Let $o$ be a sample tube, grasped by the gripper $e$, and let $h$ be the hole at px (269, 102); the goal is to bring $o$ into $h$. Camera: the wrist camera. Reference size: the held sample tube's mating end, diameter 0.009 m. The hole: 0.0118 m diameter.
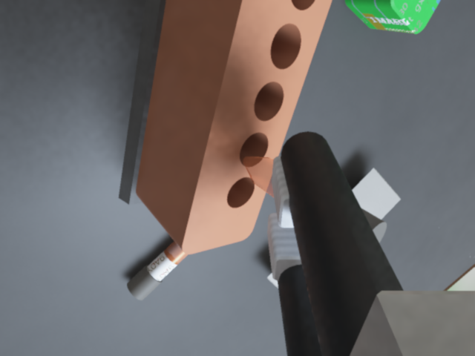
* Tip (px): [245, 159]
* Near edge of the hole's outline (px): [257, 93]
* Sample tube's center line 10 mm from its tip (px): [267, 174]
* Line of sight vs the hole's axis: 48°
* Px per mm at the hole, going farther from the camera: 2.3
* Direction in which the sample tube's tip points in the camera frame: [-0.61, -0.46, 0.65]
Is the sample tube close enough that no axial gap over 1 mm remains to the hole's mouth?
Yes
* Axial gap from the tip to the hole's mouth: 0.000 m
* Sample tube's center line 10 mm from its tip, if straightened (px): [267, 174]
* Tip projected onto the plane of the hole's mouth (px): [245, 159]
